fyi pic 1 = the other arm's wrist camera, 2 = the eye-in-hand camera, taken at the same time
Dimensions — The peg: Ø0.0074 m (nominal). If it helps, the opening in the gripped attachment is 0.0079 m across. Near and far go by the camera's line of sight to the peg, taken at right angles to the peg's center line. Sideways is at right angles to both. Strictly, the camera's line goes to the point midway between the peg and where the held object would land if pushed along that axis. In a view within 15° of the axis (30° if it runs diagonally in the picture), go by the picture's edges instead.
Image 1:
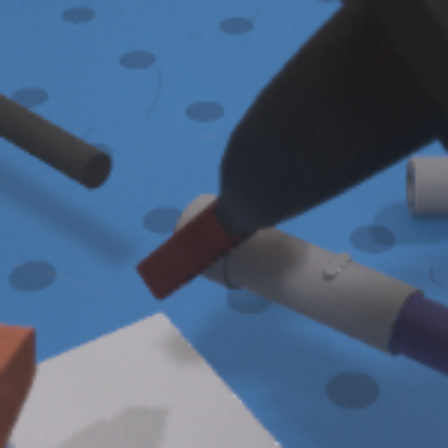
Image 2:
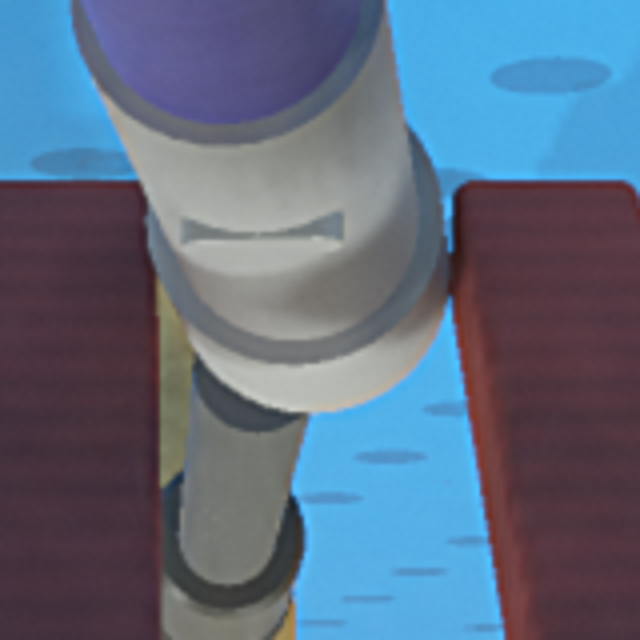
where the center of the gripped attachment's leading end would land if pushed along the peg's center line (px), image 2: (285, 392)
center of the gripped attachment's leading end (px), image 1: (195, 230)
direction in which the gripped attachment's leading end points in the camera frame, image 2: [0.13, 0.42, 0.90]
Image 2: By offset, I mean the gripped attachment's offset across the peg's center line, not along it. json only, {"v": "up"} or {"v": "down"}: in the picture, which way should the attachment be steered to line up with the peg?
{"v": "up"}
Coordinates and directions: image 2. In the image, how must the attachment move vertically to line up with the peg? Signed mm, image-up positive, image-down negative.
+1.4 mm
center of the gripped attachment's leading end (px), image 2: (312, 274)
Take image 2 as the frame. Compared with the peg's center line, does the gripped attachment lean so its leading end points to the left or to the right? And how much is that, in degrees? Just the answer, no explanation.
7° right
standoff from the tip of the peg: 27.7 mm
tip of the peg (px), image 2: (256, 368)
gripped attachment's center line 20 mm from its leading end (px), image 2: (277, 161)
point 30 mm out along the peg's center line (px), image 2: (280, 234)
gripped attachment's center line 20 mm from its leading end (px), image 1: (291, 272)
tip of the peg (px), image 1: (97, 171)
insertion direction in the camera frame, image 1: [-0.73, -0.38, 0.57]
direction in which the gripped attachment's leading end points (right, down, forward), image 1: [-0.81, -0.32, 0.49]
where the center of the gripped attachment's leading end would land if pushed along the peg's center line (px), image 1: (89, 168)
